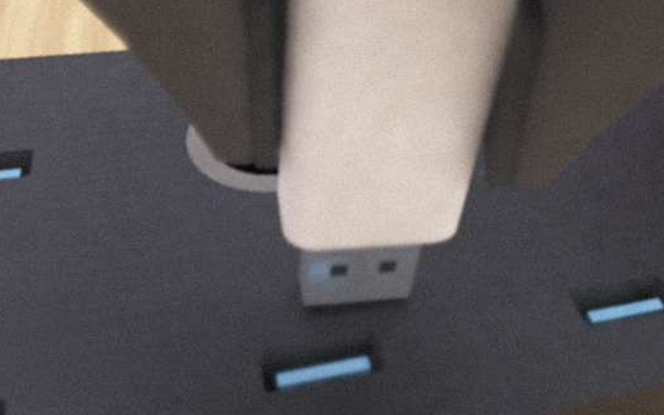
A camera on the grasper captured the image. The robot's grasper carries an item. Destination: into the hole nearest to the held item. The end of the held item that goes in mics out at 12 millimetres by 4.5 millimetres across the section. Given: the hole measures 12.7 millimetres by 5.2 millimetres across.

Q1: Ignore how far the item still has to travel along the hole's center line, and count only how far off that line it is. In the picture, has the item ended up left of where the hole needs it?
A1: No

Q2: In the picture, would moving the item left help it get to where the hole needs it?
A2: Yes

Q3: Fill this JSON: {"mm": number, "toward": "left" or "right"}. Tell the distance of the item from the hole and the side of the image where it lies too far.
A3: {"mm": 3, "toward": "right"}

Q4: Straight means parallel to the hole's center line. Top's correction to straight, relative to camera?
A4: 2° toward the camera.

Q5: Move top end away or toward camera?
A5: toward

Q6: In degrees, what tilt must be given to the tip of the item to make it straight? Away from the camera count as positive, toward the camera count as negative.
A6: +2°

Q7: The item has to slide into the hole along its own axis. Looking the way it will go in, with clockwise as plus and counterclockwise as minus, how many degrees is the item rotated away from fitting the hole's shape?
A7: +4°

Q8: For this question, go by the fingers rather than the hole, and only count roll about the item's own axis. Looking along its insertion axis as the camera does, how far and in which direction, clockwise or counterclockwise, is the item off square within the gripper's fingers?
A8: It's 15° counterclockwise off square in the fingers.

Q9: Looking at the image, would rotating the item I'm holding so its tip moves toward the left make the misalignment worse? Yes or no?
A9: Yes

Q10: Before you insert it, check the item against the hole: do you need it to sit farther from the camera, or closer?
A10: Closer

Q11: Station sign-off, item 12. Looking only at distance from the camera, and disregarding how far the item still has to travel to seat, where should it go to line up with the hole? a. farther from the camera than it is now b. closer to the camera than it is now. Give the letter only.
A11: b

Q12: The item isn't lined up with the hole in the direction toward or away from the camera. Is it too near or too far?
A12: Too far
